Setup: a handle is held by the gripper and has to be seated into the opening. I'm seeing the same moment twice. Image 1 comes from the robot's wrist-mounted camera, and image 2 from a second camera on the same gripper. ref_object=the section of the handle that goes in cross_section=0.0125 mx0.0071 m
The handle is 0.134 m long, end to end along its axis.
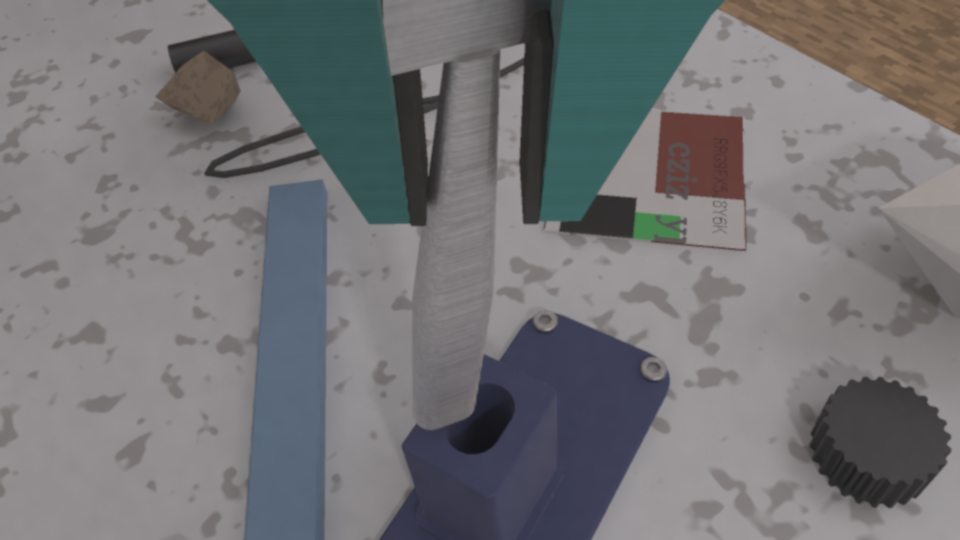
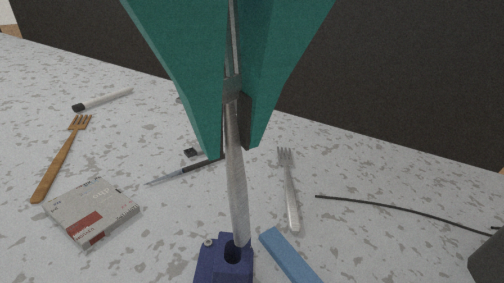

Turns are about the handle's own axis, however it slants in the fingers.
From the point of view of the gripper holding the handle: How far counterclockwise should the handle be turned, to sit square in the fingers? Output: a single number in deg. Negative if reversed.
-21

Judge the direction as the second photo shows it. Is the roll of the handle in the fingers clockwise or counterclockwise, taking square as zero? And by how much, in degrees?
21° counterclockwise

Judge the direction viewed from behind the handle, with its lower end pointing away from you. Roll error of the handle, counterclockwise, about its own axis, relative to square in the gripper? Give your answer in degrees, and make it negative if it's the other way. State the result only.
21

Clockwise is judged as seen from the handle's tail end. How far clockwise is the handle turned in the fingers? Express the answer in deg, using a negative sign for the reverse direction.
-21
